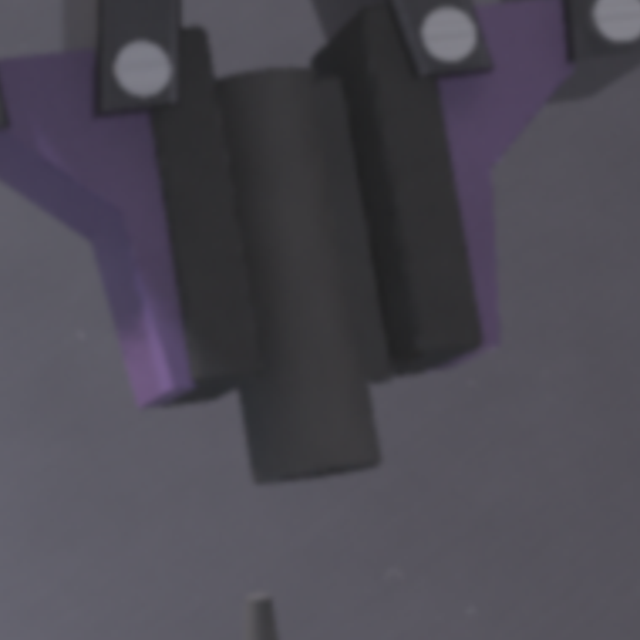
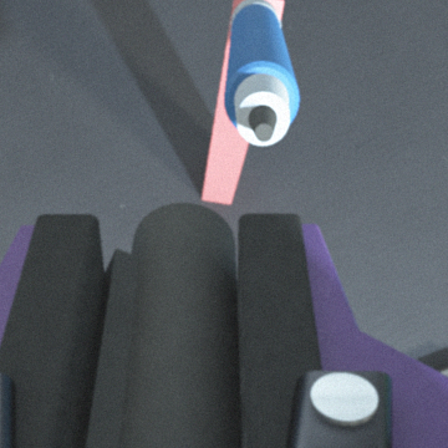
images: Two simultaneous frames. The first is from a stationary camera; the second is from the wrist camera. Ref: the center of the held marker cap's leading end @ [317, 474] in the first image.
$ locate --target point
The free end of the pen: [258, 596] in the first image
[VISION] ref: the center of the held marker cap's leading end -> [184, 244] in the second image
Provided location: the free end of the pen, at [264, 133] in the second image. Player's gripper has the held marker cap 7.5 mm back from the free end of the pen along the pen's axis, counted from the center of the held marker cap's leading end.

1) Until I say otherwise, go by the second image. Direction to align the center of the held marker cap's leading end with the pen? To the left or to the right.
right

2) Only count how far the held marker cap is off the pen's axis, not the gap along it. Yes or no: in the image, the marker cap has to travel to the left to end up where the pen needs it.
No

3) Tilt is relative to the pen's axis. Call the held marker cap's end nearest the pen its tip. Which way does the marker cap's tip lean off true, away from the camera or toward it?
Toward

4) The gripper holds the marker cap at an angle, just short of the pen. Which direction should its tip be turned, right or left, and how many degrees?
Right, 2.8 degrees

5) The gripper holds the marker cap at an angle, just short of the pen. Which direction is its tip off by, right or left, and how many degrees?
Left, 2.8 degrees

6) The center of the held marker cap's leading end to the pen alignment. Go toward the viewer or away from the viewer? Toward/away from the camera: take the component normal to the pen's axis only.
toward

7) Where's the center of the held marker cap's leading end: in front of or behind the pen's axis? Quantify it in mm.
behind, 10.8 mm
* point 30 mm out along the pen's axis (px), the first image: [232, 224]
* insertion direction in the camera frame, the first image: [0.08, 1.00, 0.06]
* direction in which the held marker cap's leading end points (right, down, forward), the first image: [0.14, 0.98, -0.17]
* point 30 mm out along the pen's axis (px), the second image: [271, 228]
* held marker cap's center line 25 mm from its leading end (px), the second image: [176, 415]
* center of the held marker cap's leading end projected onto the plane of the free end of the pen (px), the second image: [188, 220]
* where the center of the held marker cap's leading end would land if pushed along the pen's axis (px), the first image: [323, 562]

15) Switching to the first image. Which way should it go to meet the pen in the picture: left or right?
Left
